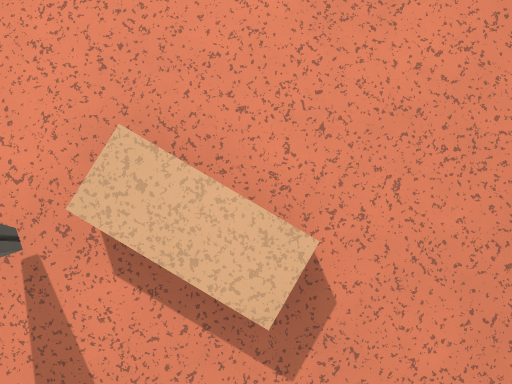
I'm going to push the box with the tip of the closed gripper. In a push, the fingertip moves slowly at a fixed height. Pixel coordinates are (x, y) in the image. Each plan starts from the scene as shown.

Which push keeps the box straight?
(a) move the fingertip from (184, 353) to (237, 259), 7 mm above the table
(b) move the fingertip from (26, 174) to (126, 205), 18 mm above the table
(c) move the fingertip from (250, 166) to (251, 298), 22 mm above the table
(b)

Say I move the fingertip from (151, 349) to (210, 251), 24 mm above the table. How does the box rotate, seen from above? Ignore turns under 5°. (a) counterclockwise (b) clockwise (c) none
a

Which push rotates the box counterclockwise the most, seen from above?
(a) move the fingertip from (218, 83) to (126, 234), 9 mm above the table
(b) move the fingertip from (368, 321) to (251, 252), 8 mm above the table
(a)
